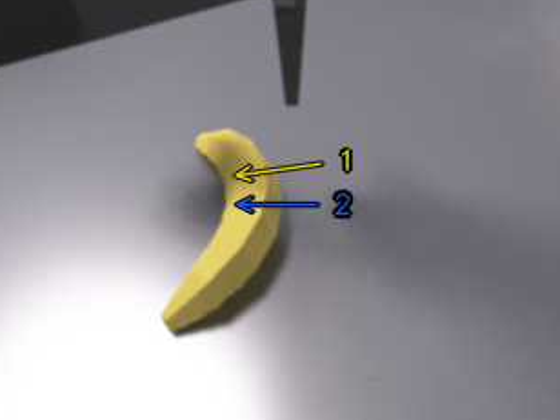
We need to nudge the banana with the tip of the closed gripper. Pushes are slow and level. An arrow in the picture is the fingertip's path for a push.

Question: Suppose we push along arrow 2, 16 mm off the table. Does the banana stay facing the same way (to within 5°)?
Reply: Yes.
